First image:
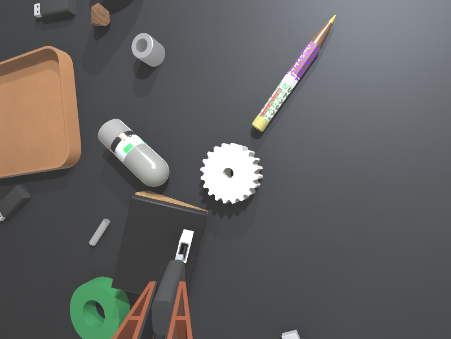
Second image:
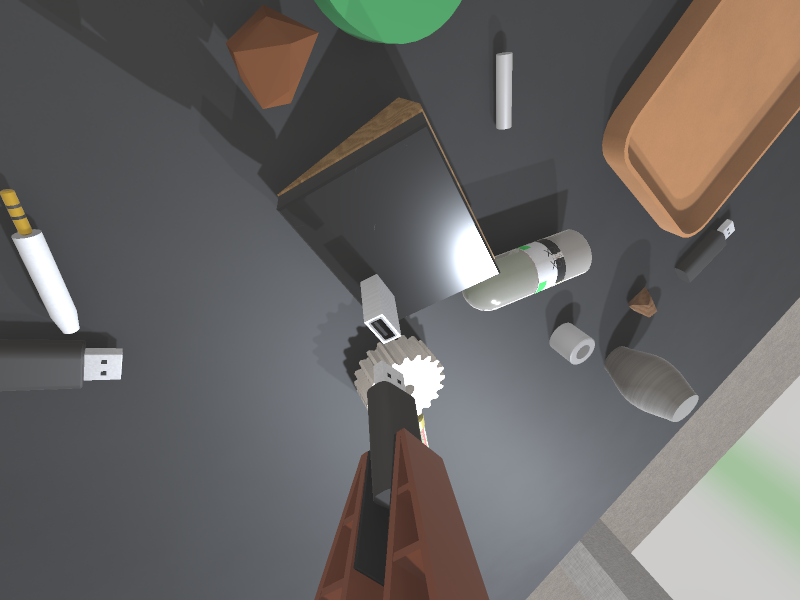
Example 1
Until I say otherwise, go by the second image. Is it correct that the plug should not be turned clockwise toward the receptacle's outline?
No
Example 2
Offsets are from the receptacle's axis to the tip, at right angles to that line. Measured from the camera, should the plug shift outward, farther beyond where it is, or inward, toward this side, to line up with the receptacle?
Inward
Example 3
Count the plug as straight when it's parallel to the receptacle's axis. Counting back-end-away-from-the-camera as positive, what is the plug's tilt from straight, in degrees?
-5 degrees
